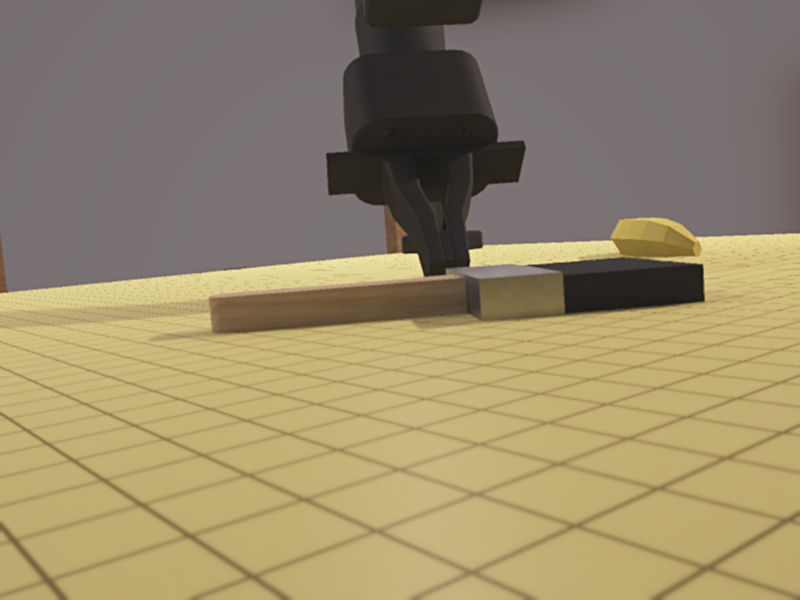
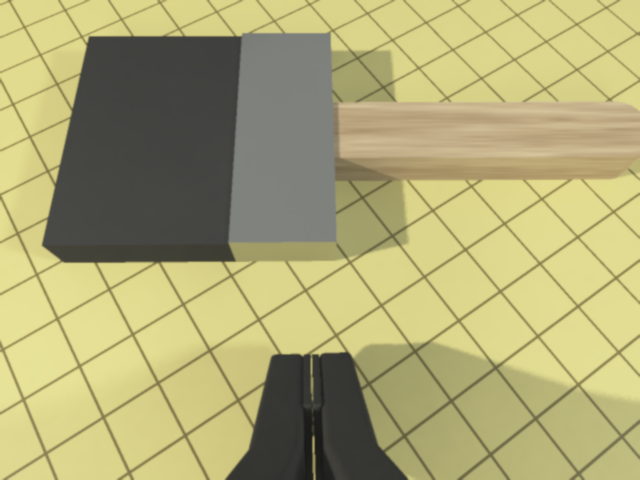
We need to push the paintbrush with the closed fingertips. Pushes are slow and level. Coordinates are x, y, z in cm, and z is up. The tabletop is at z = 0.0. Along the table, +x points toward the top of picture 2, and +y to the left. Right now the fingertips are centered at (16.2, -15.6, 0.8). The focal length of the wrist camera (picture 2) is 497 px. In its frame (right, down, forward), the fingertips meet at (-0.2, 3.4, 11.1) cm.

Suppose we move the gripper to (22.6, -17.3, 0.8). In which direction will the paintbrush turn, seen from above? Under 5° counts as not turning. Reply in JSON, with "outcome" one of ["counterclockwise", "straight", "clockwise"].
{"outcome": "counterclockwise"}

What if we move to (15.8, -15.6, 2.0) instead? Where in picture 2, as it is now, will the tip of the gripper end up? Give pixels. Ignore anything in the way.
(311, 404)

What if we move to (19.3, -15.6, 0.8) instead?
(312, 262)
